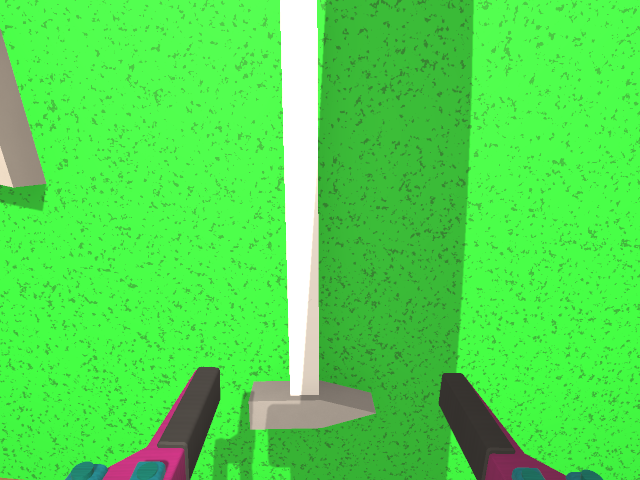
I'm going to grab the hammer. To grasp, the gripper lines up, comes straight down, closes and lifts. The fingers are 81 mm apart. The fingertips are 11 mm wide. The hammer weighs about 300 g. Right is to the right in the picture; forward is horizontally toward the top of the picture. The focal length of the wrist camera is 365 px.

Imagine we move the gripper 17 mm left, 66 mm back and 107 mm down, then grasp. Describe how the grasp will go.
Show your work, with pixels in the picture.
Open fingertips: (239, 374) and (355, 376)
Their height above the table: 10 mm
Way in: clear.
The fingers overlap it by 6 mm from their tips.
Width at the pads: 19 mm
Once gripped, the pads press on it head-on.
Weight: about 300 g
Center of mass: (301, 377), 3 mm horizontally from the middle of where it's gripped
The pads can hold that.
Answer: It's held firmly, and lifts cleanly.
